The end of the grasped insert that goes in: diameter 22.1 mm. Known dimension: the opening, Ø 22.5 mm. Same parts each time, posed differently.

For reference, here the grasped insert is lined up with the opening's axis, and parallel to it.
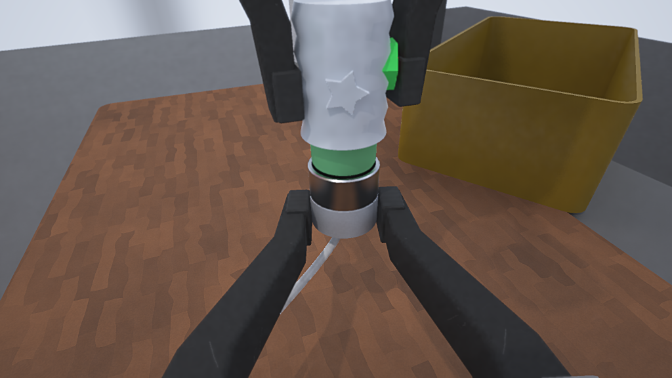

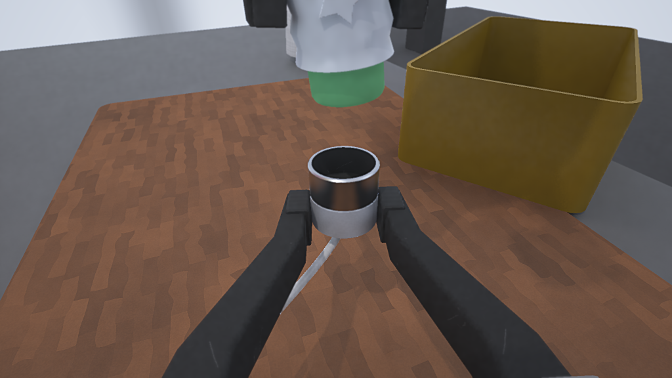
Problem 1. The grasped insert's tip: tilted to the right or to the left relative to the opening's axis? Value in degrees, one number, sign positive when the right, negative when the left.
6

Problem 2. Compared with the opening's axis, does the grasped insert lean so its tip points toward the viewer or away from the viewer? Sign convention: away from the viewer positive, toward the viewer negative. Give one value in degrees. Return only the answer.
3

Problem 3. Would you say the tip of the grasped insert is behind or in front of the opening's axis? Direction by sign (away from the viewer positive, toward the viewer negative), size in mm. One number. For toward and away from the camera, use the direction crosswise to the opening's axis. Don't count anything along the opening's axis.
-1.3

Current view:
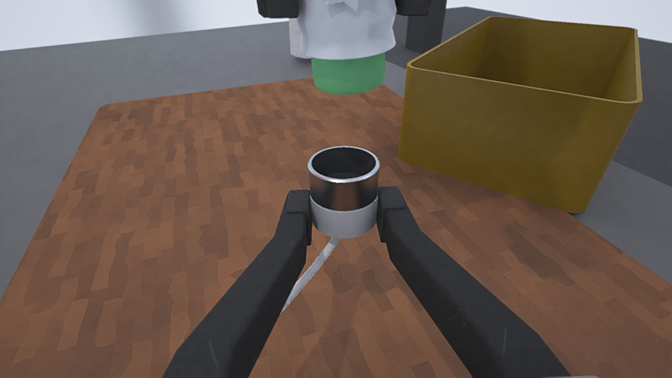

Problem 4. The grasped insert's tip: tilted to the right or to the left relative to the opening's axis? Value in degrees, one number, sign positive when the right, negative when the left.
3

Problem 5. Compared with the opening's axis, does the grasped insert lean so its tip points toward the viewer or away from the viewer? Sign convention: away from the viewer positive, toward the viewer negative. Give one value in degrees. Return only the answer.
3

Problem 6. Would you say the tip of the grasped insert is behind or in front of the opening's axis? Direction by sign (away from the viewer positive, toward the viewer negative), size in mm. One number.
3.8

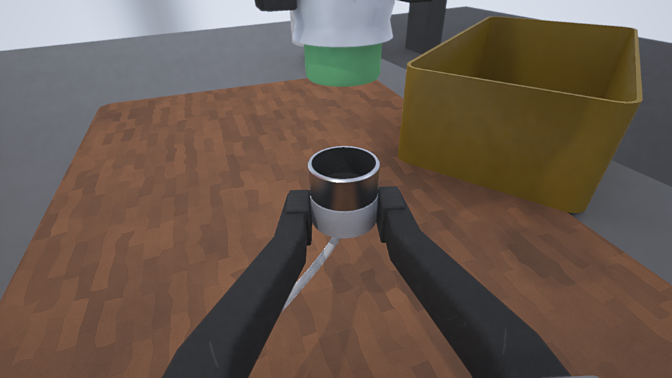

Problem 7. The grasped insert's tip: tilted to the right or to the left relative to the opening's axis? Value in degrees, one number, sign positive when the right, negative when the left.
0

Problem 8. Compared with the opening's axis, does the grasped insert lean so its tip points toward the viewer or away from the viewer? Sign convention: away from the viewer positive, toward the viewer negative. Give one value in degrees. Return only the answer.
0

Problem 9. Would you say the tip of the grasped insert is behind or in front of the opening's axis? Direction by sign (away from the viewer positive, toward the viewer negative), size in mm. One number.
0.0

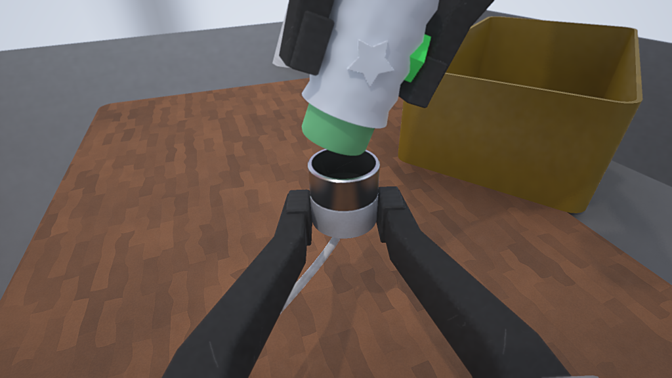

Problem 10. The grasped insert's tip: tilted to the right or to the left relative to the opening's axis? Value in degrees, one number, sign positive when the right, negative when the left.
-21

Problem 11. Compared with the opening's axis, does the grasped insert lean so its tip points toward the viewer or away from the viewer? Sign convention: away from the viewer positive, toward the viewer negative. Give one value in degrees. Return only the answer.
-6

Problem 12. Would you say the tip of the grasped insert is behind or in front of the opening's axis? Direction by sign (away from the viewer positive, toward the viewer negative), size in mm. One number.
-2.4

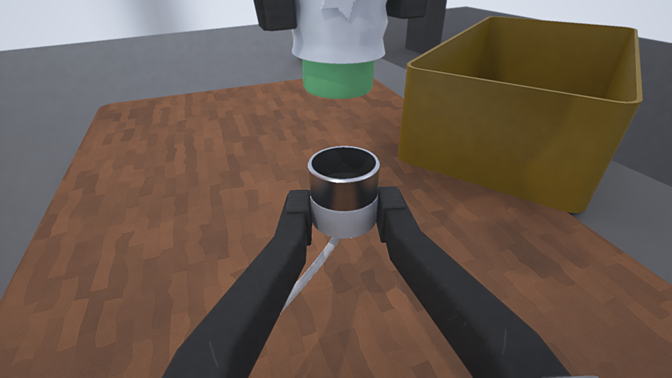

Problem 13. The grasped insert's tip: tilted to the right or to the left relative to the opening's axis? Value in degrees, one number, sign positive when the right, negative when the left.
-2

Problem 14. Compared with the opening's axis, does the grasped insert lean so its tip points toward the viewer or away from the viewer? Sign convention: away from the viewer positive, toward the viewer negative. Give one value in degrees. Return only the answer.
1

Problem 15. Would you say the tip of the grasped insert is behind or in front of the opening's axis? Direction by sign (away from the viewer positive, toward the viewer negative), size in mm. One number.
5.2
